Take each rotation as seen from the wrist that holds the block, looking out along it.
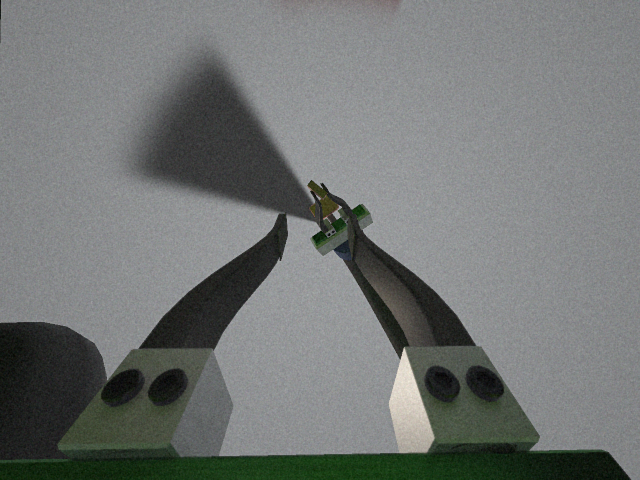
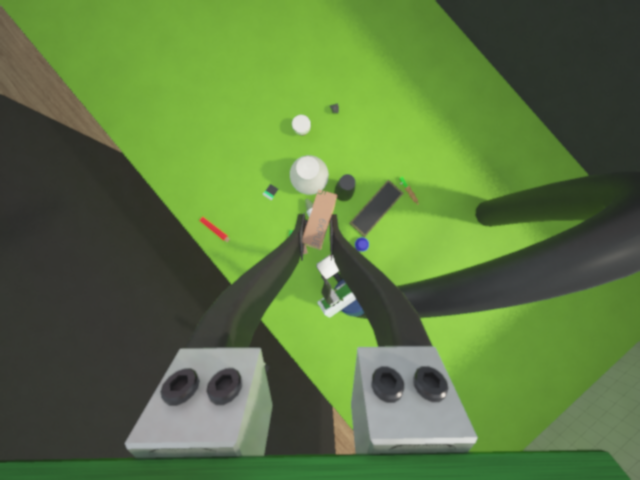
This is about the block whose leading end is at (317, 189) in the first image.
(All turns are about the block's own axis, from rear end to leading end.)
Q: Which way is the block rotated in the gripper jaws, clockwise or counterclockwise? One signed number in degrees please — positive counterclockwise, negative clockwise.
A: -17
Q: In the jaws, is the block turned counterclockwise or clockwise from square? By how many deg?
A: Clockwise, 17 degrees
